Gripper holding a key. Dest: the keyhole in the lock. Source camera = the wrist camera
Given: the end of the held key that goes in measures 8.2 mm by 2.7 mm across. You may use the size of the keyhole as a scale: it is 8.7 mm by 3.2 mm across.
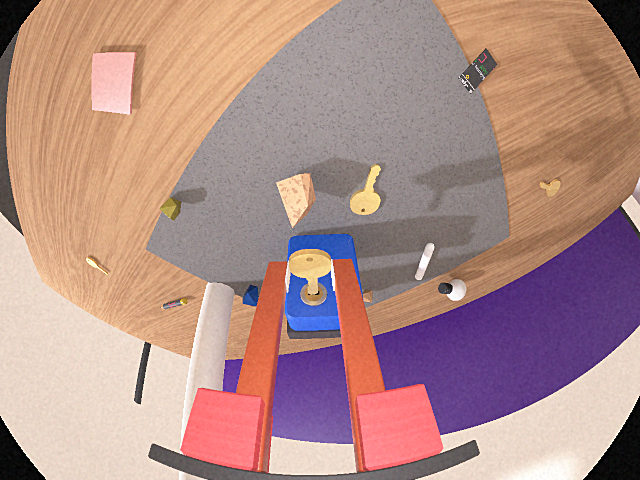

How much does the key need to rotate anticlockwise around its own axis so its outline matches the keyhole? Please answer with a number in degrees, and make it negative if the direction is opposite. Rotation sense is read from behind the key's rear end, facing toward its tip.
0
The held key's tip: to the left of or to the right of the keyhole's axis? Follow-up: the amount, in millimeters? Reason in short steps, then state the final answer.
Tip at (312, 293), keyhole at (313, 293)
Gap along the axis ≈ 6.5 mm
Pushed straight in, it lands at (312, 296)
Its miss has a component of 1.2 px to the left
Scale that way ≈ 1.3 px/mm
Offset = 1.2 / 1.3 = 0.9 mm
Final answer: 0.9 mm left
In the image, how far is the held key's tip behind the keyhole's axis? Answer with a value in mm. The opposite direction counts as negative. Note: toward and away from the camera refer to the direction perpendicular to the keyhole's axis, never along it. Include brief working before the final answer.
Tip at (312, 293), keyhole at (313, 293)
Gap along the axis ≈ 6.5 mm
Pushed straight in, it lands at (312, 296)
Its miss has a component of 3.8 px toward the viewer
Scale that way ≈ 1.14 px/mm
Offset = 3.8 / 1.14 = 3.3 mm
Final answer: -3.3
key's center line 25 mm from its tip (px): (311, 275)
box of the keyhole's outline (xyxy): [308, 291, 319, 295]
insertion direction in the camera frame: [0.03, 0.67, 0.75]
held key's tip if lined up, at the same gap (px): (313, 289)
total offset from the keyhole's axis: 3.4 mm
